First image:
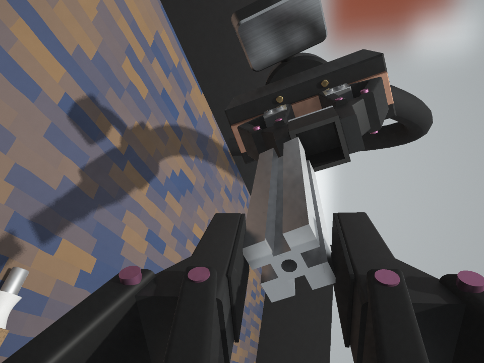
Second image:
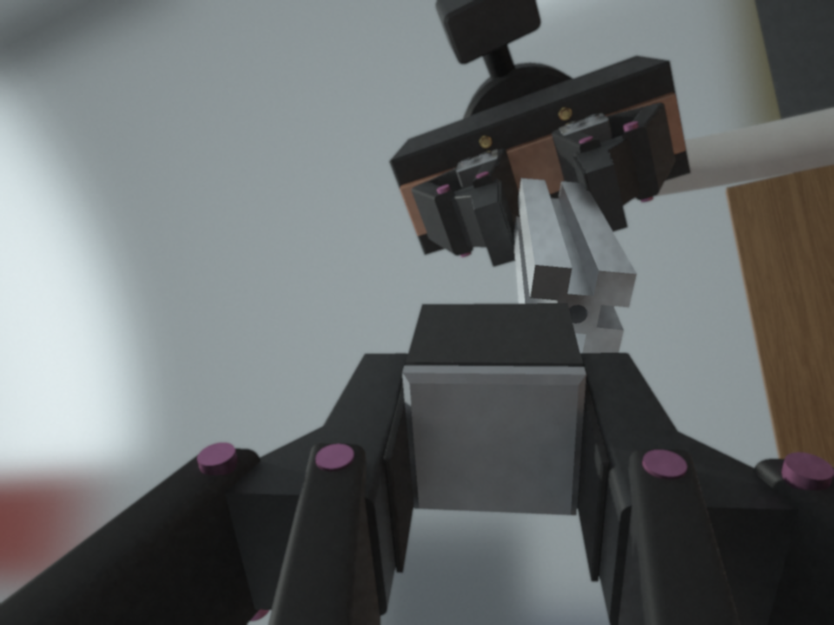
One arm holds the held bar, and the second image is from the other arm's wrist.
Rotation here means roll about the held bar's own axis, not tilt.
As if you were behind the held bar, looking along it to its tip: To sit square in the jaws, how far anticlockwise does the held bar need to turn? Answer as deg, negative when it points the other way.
-23
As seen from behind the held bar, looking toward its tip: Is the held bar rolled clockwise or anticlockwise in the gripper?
Anticlockwise
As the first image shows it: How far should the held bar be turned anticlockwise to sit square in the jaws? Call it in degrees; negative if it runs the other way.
-23
